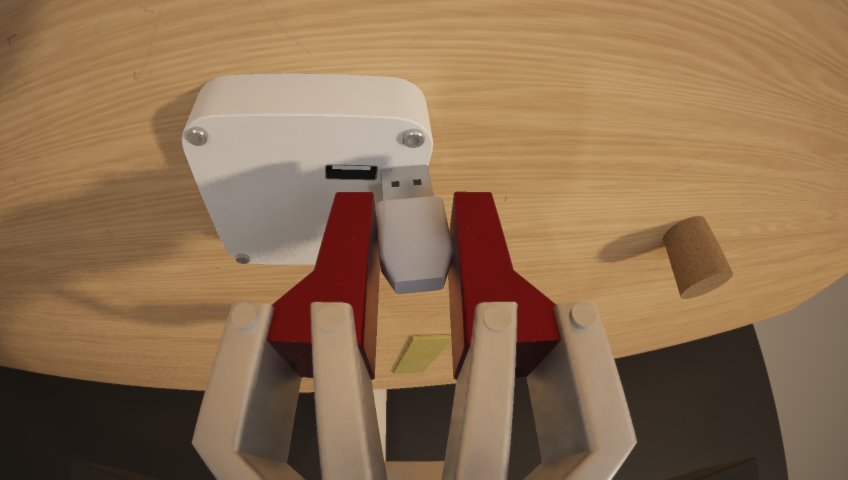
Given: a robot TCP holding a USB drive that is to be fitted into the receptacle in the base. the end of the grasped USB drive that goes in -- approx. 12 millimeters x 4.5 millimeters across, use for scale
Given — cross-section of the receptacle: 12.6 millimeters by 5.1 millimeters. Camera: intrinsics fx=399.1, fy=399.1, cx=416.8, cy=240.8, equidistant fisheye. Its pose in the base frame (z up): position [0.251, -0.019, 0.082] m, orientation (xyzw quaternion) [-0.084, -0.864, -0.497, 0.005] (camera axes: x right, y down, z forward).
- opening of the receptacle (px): [351, 172]
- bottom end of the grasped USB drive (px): [404, 172]
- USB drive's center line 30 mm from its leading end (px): [418, 277]
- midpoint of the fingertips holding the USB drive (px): [413, 225]
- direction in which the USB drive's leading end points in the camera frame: [-0.12, -0.83, 0.54]
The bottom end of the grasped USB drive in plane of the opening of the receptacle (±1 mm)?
yes
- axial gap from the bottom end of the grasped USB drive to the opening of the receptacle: 0.4 mm
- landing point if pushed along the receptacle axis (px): [404, 171]
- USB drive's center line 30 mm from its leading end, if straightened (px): [414, 280]
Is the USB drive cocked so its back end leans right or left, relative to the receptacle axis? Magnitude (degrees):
right, 1 degree
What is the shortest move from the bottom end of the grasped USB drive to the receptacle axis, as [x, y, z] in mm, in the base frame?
[13.0, -3.1, 0.0]
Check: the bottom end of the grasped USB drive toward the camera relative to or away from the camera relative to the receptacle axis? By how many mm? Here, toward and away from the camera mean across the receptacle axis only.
away, 0.5 mm
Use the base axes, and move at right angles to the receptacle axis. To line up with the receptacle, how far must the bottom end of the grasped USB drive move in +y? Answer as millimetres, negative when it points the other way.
-3.1
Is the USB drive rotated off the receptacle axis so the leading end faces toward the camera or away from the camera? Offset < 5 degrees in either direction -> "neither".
neither
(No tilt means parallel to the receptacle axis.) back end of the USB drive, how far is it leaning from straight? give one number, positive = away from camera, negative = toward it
-3°
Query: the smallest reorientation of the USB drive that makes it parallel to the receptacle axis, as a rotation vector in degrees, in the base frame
[-2, 2, 0]
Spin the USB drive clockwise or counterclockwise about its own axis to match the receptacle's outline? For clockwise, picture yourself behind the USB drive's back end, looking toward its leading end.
clockwise
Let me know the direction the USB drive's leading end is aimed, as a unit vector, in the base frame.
[0.03, 0.04, -1.00]
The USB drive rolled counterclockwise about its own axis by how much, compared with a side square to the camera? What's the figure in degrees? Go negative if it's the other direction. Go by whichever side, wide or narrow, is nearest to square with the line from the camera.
-4
